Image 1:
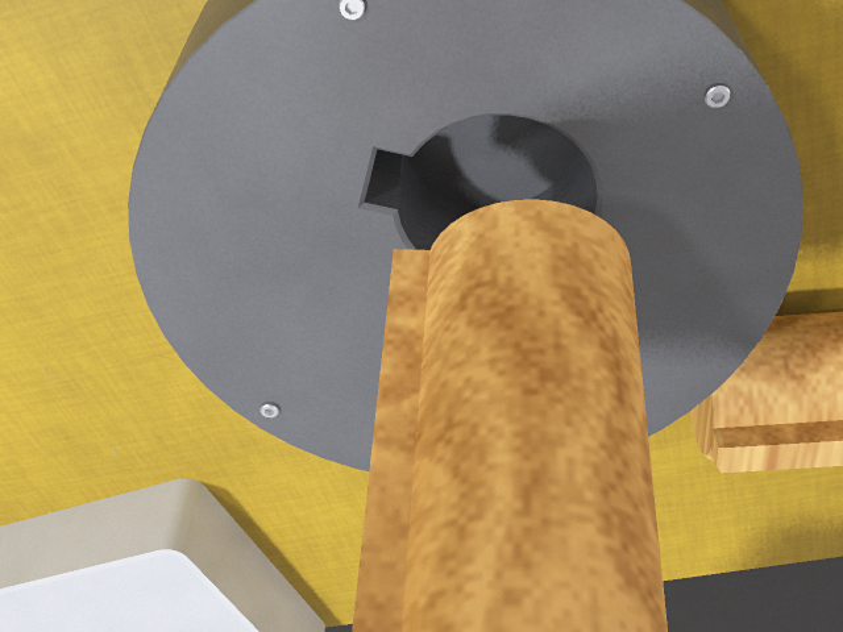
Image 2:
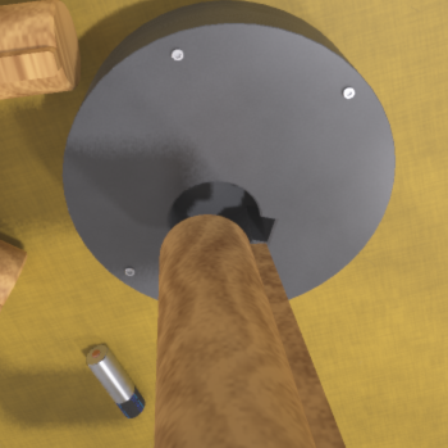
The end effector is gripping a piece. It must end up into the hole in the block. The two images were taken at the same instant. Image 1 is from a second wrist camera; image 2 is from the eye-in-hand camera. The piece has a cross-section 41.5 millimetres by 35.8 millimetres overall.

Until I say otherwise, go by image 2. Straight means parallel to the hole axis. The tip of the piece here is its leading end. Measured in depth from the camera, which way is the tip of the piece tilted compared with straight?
Away from the camera

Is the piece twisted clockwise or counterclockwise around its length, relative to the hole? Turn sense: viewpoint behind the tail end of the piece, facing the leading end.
counterclockwise

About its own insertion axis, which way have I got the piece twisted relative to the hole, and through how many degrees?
Counterclockwise, through 14 degrees.

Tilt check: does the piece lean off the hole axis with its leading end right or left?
left

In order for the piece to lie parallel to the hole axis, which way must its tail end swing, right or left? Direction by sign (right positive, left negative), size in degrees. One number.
-3

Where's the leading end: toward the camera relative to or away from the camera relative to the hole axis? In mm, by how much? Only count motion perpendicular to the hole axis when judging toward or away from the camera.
away, 0.9 mm

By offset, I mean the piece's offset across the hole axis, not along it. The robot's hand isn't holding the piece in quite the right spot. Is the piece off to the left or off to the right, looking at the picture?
It's off to the left.

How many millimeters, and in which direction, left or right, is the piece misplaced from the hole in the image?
4.6 mm, left
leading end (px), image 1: (527, 267)
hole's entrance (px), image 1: (496, 206)
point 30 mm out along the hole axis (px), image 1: (503, 306)
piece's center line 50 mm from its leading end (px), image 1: (530, 526)
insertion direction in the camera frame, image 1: [0.02, -0.66, 0.75]
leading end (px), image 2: (205, 255)
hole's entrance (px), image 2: (214, 222)
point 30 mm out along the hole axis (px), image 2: (218, 269)
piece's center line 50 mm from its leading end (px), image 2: (217, 337)
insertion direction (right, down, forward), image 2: [-0.04, -0.45, 0.89]
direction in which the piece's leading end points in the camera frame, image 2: [-0.08, -0.27, 0.96]
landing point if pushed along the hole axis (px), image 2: (204, 224)
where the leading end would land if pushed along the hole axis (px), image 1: (520, 202)
